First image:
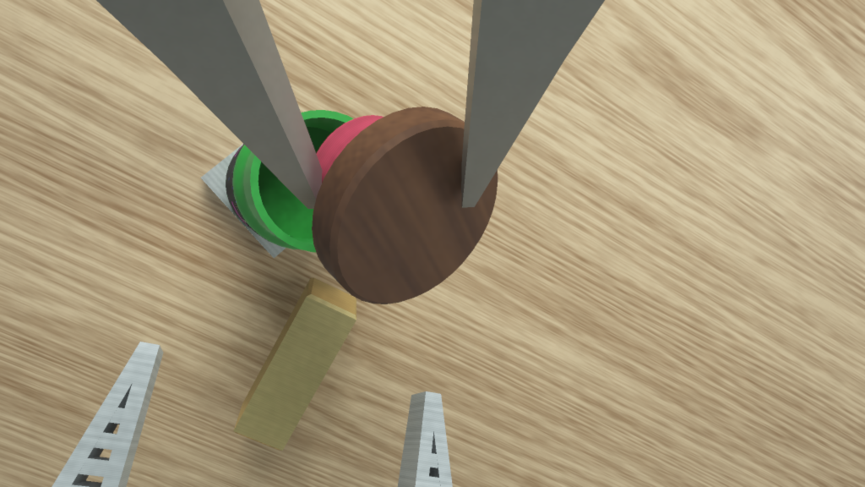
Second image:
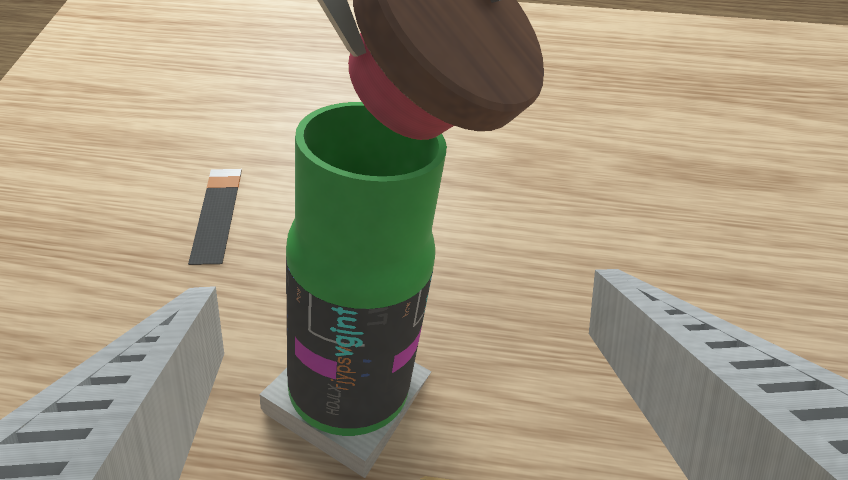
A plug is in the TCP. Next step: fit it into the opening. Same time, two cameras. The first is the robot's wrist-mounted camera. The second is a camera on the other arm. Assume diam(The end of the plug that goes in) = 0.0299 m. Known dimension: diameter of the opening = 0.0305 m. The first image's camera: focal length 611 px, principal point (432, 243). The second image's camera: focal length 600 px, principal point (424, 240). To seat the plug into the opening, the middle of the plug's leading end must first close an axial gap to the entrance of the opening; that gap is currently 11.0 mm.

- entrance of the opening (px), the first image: (324, 182)
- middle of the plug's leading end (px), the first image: (361, 171)
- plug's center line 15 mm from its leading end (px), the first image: (399, 201)
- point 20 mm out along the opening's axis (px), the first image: (342, 180)
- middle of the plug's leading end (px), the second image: (401, 87)
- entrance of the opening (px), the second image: (372, 137)
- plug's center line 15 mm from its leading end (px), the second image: (442, 43)
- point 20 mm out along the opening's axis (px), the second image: (380, 52)
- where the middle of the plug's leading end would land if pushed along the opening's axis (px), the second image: (396, 131)
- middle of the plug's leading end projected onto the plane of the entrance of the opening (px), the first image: (350, 172)
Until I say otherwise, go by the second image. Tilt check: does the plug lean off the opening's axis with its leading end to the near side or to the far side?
far side
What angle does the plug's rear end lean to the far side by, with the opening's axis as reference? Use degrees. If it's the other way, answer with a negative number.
-19
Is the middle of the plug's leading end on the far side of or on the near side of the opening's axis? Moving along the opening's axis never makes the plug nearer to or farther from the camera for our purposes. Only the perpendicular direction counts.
far side
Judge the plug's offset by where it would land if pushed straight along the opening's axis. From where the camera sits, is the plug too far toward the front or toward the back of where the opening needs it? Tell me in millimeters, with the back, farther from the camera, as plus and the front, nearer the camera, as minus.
+4.4 mm
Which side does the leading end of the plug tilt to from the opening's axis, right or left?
left
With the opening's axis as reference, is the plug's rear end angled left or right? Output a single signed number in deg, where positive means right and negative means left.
27
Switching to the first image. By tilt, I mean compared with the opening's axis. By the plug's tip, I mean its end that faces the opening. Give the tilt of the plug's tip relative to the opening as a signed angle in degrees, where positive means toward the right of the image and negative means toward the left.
-19°
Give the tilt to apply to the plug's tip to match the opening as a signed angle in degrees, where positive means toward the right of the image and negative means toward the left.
+19°
